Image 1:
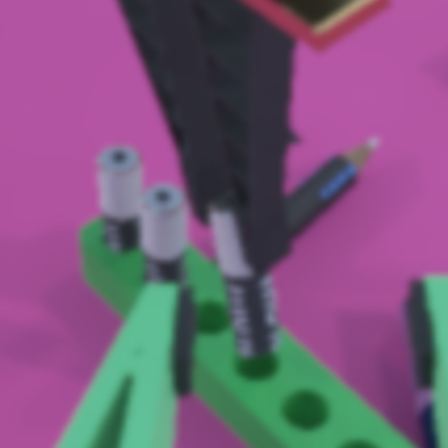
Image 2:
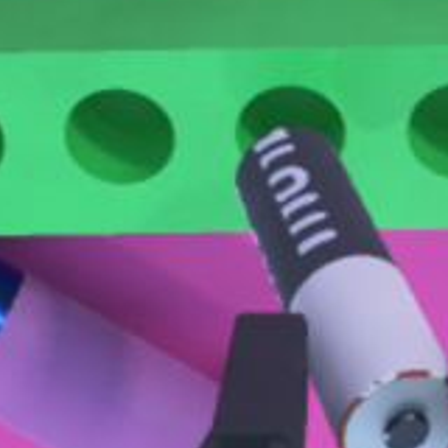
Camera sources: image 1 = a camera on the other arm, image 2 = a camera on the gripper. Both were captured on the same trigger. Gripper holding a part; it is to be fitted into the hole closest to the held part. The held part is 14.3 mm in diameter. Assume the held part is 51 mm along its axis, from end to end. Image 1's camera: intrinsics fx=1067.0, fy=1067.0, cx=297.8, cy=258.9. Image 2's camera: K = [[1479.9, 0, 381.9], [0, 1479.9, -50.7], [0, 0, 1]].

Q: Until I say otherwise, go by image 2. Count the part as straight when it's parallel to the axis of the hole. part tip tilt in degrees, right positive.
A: -18
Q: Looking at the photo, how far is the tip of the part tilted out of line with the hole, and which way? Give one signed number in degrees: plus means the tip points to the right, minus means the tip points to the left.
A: -18°
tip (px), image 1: (258, 343)
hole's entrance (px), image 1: (256, 362)
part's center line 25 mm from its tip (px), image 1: (246, 276)
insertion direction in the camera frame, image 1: [-0.06, 0.70, 0.72]
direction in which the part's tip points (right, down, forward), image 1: [0.12, 0.84, 0.52]
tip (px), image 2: (286, 172)
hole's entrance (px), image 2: (290, 134)
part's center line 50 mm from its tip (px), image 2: (404, 427)
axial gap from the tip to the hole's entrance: 8.9 mm
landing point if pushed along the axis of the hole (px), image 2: (290, 137)
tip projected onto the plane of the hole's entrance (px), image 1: (257, 361)
